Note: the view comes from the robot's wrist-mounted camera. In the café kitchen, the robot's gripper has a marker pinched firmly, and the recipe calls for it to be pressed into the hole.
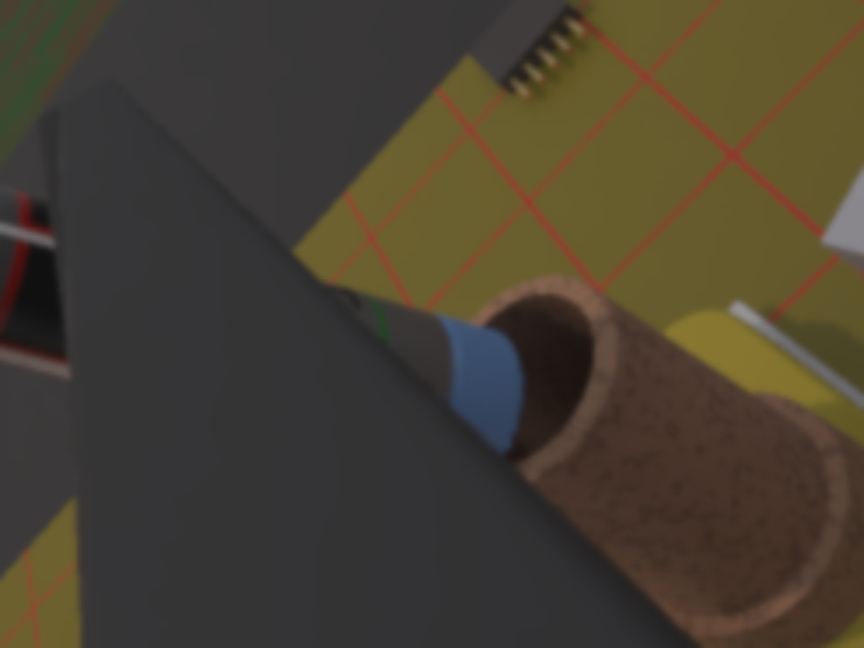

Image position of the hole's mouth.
(516,378)
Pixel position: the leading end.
(481,407)
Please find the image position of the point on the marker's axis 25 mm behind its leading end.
(266,347)
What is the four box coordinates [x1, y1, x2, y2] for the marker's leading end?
[443, 342, 523, 475]
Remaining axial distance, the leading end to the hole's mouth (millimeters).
2.0 mm
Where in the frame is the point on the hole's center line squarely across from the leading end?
(502,370)
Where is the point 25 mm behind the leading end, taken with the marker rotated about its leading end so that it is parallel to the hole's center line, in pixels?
(301,297)
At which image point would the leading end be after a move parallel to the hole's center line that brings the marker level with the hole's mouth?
(495,416)
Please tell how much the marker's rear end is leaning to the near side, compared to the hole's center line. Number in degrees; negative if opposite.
-5
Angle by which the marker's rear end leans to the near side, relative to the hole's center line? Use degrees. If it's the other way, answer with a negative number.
-5
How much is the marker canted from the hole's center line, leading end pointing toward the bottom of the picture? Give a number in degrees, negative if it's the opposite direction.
-14
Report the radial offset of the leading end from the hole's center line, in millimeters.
4.5 mm
